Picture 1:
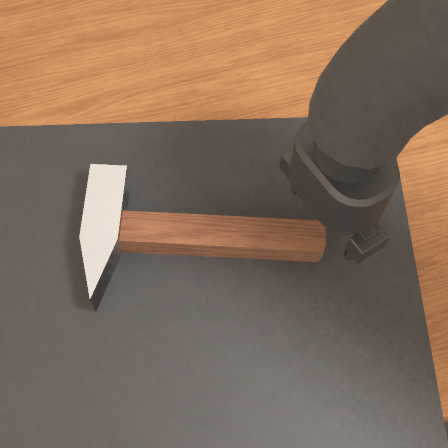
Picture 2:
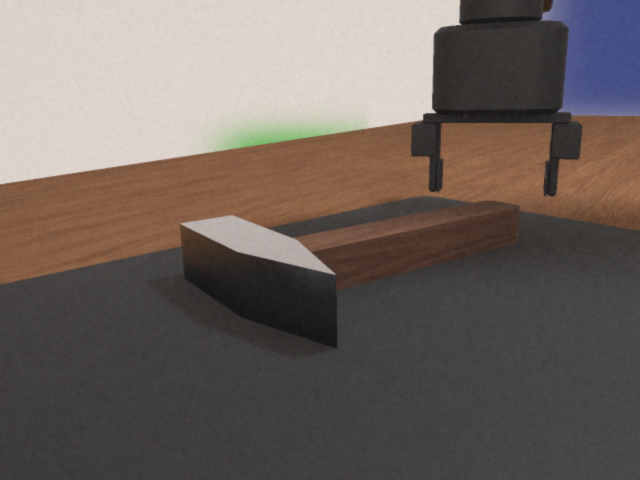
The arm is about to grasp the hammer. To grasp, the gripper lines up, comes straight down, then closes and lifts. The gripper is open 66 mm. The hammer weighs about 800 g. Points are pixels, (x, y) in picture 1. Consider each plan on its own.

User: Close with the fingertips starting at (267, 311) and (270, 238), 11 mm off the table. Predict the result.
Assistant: A finger hits the hammer on the way in.

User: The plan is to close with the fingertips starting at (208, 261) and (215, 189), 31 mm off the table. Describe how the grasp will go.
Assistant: The fingers miss it, and close on air.
